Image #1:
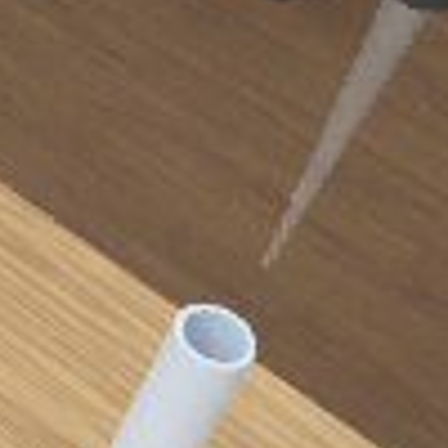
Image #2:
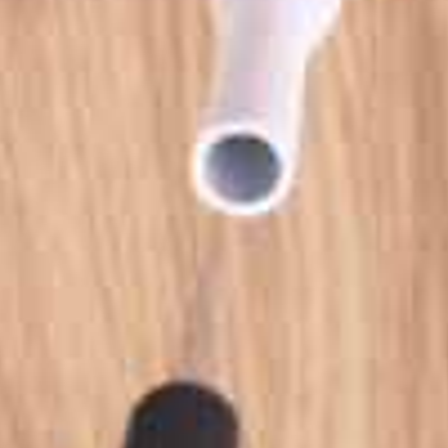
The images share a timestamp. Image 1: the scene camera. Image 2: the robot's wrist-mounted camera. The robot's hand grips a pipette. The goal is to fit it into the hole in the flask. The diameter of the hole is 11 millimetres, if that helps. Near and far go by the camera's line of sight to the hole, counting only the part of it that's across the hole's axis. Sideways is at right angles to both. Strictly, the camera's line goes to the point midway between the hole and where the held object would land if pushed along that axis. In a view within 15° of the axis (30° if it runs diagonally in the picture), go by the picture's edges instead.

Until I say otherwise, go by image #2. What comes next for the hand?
It's lined up and straight, so guide it straight in.
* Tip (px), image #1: x=266, y=264
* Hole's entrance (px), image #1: x=215, y=336
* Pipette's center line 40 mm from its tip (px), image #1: x=371, y=71
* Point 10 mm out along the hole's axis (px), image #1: x=237, y=294
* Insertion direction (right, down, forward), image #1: [-0.25, 0.68, 0.69]
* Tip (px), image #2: x=224, y=210
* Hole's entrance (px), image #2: x=242, y=169
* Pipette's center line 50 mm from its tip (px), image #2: x=189, y=401
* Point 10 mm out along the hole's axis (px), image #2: x=237, y=197
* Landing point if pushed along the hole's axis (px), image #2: x=234, y=159
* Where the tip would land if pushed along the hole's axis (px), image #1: x=225, y=339

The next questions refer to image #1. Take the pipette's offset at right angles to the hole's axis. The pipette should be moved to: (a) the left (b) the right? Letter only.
a

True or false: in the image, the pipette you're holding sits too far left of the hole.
False
